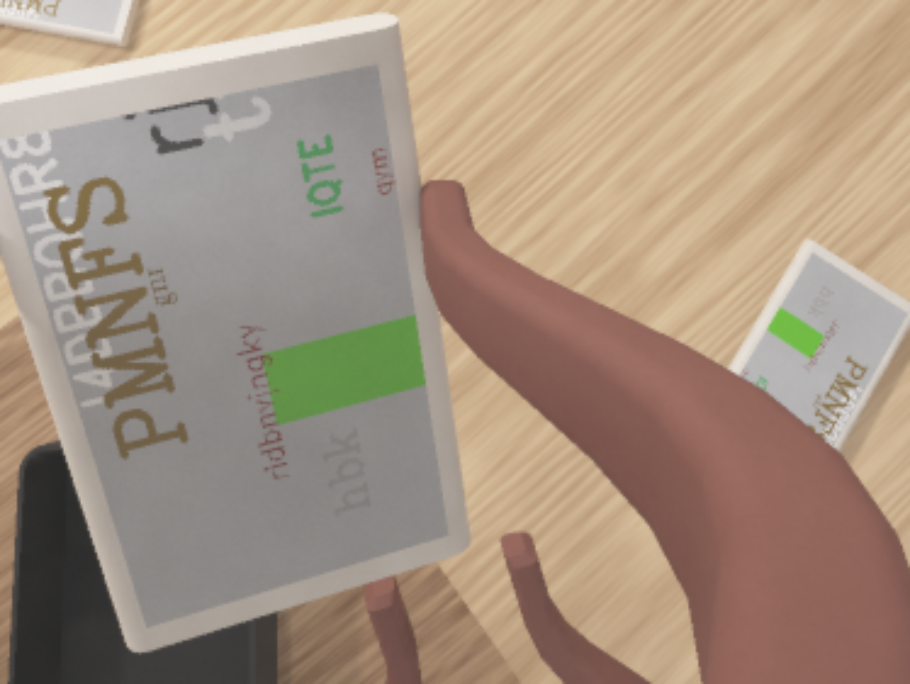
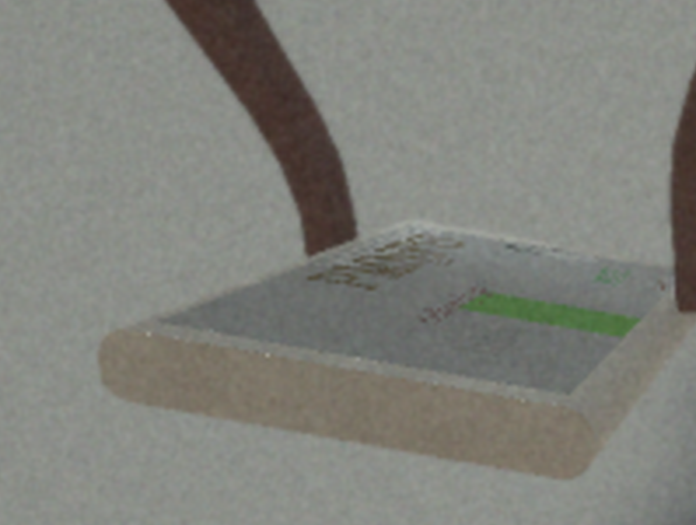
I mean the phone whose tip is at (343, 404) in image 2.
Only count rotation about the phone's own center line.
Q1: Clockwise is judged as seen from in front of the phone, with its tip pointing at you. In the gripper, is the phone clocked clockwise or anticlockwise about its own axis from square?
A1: clockwise
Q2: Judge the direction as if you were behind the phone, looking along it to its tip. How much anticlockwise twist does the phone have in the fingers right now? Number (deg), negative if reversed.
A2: 13
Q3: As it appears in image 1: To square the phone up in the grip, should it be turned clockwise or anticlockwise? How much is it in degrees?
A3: 13° clockwise
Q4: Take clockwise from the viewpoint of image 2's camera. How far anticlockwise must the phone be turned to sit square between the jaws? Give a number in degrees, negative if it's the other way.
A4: 13
